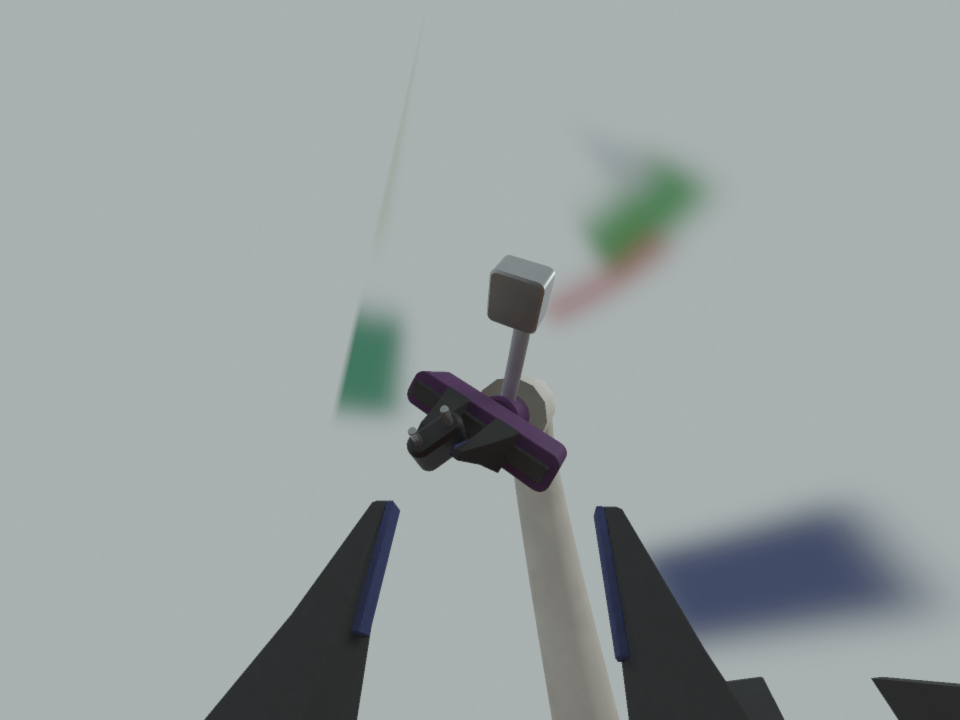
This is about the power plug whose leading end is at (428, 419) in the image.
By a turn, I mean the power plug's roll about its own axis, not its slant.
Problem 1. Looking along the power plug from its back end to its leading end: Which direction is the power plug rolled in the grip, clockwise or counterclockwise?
Counterclockwise
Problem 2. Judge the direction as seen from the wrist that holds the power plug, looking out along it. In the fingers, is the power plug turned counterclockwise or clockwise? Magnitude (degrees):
Counterclockwise, 18°
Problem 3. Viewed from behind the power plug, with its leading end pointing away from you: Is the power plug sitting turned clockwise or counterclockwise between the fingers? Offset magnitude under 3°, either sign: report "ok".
Counterclockwise
